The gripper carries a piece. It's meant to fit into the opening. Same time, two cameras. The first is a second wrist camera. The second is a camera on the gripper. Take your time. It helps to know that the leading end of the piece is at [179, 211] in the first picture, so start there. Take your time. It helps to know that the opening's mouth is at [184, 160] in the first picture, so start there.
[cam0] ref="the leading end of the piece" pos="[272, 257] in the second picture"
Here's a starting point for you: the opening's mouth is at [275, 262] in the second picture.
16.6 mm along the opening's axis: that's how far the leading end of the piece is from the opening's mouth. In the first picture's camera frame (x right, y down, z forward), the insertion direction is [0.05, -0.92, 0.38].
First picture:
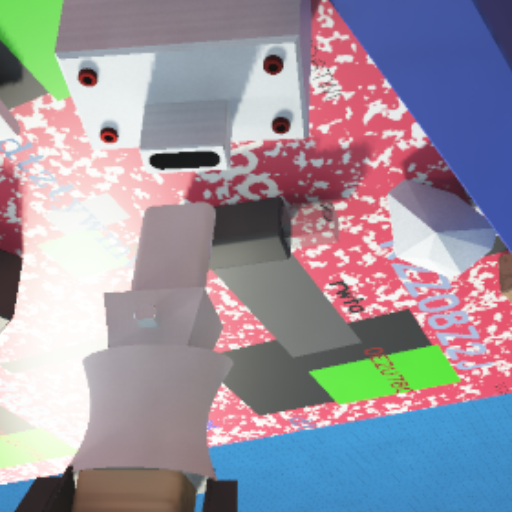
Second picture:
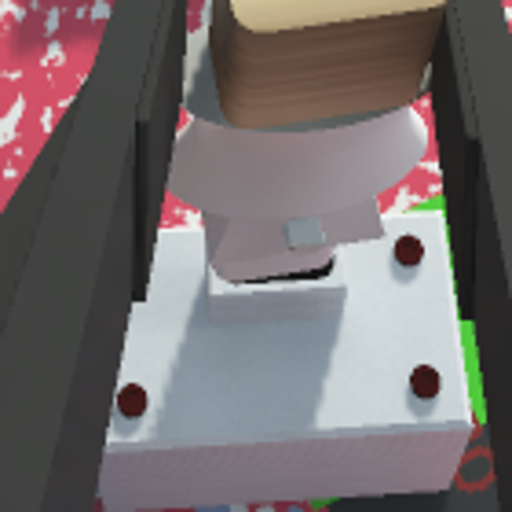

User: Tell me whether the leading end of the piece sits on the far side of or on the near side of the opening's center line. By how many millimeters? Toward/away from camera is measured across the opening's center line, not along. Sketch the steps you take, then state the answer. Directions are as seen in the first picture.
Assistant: The first picture: tip at [179, 211], opening at [184, 160]
The second picture: tip at [272, 257], opening at [275, 262]
Let g be the gap along the axis, d the offset away from the first picture's camera, and s the offset to the right in the first picture
s ≈ 0.0 mm
In the first picture it looks 9.5 mm out along the axis: 0.76 g + 0.65 d = 9.5
In the second picture it looks 0.5 mm out along the axis: 0.3 g + 0.95 d + 0.1 s = 0.5
Solving: g = 16.5 mm, d = -4.7 mm
=> 4.7 mm to the near side

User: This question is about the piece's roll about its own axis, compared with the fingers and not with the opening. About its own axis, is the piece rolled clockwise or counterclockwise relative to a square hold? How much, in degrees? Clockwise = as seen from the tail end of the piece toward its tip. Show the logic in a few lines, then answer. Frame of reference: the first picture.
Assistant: Across its tip, its midline runs from [146, 213] to [213, 208]
Square in the fingers, that would run from [145, 208] to [214, 213]
So it's rolled about 13° counterclockwise
=> 13° counterclockwise

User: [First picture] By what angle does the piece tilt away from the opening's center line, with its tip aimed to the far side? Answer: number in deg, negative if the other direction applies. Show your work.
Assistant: Tip at [179, 211]
50 mm back along its center line: [144, 442]
If it were straight, that would be at [158, 442]
The difference has a component of 1.5 px to the far side
At about 2.32 px/mm, that's 1.5 / 2.32 = 0.6 mm
Its tail end leans asin(0.6 / 50) = 1° that way, so its tip points to the near side
=> -1

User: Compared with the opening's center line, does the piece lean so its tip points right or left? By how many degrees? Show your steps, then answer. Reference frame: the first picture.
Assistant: Tip at [179, 211]
50 mm back along its center line: [144, 442]
If it were straight, that would be at [158, 442]
The difference has a component of 14.0 px left
At about 5.71 px/mm, that's 14.0 / 5.71 = 2.5 mm
Its tail end leans asin(2.5 / 50) = 3° that way, so its tip points right
=> 3° right

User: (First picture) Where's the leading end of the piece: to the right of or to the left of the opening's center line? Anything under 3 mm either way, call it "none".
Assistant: none

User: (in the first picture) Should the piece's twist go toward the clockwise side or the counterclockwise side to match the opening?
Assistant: clockwise

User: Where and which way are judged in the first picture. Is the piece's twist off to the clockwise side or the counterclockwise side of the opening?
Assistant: counterclockwise

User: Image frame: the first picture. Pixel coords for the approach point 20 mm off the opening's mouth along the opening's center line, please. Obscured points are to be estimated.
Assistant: [177, 239]

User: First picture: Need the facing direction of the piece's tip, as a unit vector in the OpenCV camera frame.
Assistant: [0.10, -0.92, 0.37]

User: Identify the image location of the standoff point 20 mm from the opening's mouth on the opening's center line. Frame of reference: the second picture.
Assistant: [279, 208]

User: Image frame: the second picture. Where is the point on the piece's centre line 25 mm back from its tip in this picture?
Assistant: [287, 182]

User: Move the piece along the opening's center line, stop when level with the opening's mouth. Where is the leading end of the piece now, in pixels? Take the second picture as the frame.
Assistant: [269, 300]

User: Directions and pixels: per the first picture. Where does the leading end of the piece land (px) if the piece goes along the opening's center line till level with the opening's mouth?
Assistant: [186, 144]
